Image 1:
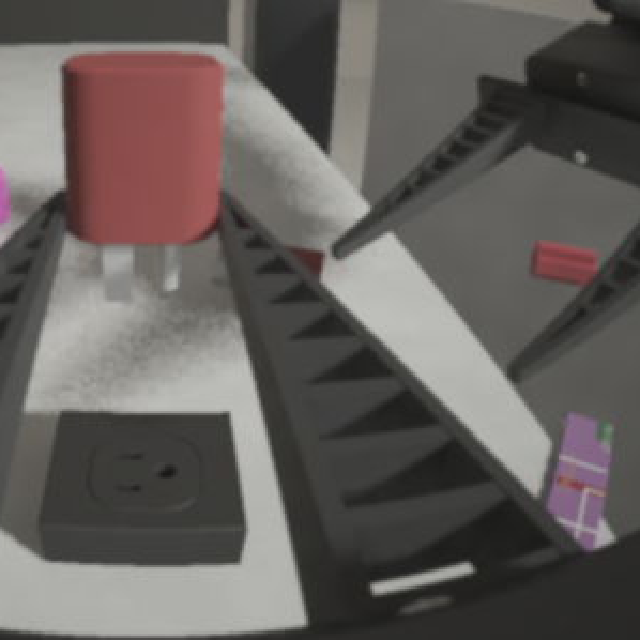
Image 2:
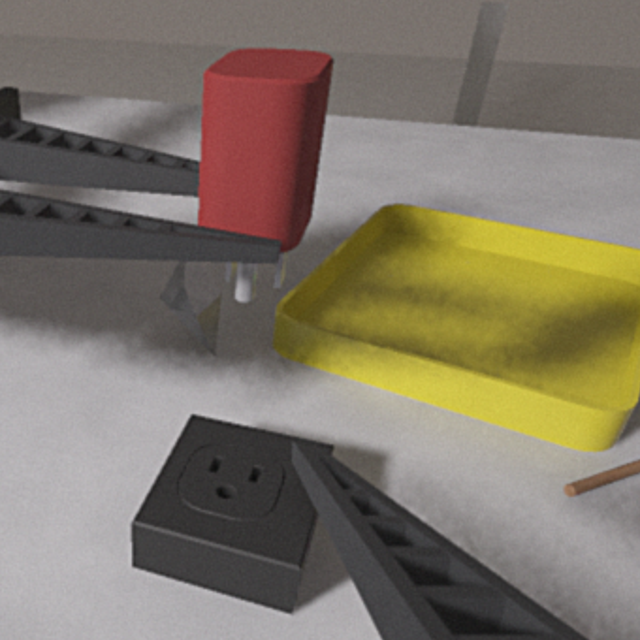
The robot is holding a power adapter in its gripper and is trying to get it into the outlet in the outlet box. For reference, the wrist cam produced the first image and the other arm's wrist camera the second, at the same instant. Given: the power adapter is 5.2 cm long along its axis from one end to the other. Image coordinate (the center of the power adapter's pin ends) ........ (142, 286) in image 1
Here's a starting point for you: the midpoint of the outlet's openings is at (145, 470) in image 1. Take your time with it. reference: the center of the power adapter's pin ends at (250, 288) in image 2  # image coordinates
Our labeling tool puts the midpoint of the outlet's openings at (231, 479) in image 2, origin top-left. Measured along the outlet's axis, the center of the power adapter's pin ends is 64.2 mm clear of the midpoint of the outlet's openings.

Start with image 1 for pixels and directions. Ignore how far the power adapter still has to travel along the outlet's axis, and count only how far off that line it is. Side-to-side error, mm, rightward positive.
-1 mm

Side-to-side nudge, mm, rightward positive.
1 mm

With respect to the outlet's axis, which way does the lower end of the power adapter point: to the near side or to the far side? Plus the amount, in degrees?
0°
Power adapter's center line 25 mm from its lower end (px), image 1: (141, 186)
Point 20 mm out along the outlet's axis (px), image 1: (145, 423)
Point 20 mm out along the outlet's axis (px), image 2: (236, 428)
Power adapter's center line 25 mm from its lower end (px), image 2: (259, 191)
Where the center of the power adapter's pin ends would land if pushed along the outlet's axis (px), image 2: (232, 477)
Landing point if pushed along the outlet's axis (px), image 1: (142, 470)
